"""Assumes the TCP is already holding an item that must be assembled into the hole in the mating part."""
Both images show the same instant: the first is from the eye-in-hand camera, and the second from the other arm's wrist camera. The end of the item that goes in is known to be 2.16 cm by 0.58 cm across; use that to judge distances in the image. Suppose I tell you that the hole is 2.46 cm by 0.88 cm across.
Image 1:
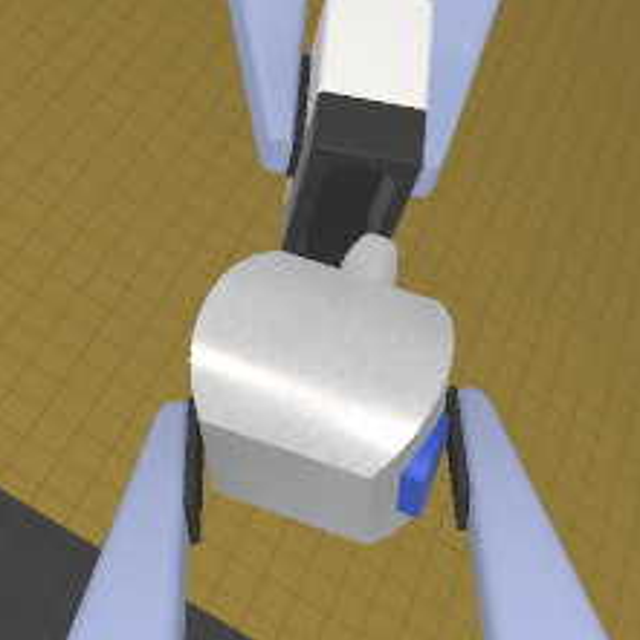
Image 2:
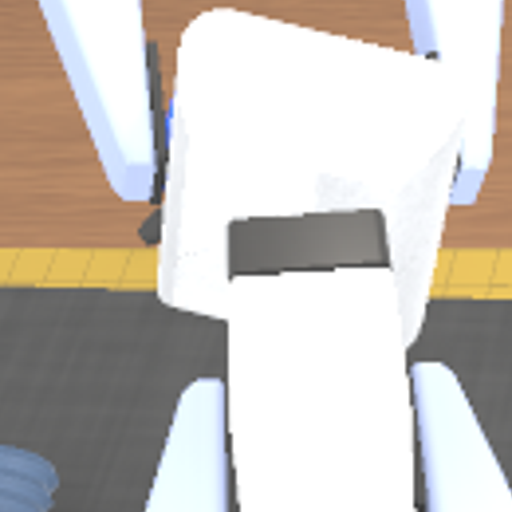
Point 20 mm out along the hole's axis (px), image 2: [305, 216]
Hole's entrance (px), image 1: [346, 217]
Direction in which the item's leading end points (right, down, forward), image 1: [0.34, -0.81, 0.47]
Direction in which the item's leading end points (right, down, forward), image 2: [-0.18, 0.60, -0.78]
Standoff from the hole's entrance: 7.6 mm
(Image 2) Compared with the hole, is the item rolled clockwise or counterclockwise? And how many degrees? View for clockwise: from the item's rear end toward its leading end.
11° counterclockwise
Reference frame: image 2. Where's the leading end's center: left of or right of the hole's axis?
Left
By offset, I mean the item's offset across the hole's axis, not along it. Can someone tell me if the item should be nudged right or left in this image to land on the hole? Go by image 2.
It should be nudged right.
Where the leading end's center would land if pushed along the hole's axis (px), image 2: [264, 344]
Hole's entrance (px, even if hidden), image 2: [315, 342]
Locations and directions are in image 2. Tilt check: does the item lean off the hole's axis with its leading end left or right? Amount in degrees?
16° left
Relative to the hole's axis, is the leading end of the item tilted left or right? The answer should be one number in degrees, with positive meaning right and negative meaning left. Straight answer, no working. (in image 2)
-16
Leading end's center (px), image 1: [378, 273]
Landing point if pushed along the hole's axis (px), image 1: [381, 222]
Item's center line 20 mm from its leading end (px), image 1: [320, 407]
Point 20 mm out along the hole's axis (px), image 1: [333, 357]
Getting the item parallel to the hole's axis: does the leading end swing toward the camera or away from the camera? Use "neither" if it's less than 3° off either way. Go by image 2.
neither
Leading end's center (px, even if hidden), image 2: [261, 294]
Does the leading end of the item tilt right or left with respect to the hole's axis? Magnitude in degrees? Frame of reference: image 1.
16° right
